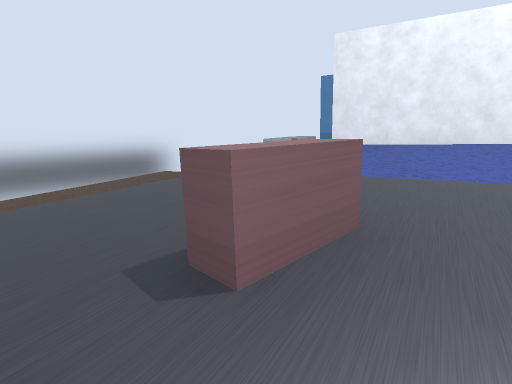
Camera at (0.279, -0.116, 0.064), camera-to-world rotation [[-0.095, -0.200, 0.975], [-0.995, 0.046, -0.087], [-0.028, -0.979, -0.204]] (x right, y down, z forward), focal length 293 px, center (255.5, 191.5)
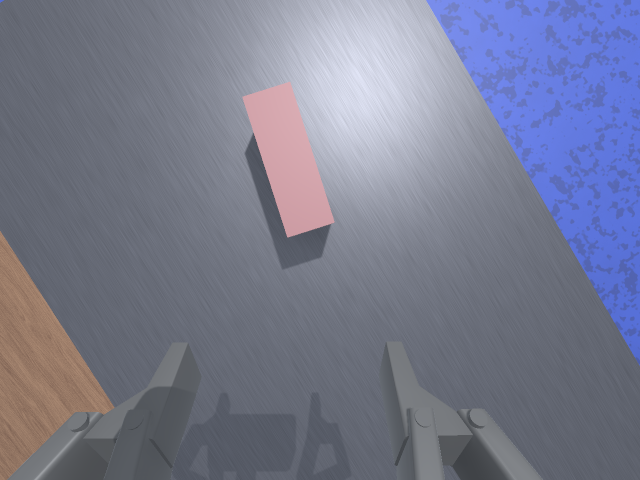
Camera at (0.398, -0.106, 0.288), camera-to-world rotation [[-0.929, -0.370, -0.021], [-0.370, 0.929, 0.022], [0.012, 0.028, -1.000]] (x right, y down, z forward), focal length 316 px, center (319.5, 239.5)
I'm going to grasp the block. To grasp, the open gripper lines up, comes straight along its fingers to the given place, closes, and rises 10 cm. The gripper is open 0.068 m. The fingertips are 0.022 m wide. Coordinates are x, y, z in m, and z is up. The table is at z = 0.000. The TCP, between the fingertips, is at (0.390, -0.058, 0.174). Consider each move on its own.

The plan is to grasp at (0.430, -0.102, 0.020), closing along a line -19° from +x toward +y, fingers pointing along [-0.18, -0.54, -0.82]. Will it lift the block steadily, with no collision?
No

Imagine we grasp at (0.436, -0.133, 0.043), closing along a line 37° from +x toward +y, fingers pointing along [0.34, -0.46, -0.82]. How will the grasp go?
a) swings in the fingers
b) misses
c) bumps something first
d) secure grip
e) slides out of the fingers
d

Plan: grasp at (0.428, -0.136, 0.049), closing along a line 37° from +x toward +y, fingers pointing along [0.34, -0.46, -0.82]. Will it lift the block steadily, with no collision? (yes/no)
yes

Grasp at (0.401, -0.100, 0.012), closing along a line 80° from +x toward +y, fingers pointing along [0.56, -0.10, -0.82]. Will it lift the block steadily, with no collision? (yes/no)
no

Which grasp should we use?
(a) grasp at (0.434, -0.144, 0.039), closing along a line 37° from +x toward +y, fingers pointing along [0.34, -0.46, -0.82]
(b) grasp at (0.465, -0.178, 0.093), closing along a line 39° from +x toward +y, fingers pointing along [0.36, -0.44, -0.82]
(a)

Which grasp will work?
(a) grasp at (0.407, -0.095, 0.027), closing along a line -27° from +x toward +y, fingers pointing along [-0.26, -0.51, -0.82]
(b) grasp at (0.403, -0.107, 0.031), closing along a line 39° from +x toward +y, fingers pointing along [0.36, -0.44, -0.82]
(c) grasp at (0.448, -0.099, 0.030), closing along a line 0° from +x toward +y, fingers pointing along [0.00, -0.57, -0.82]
(b)
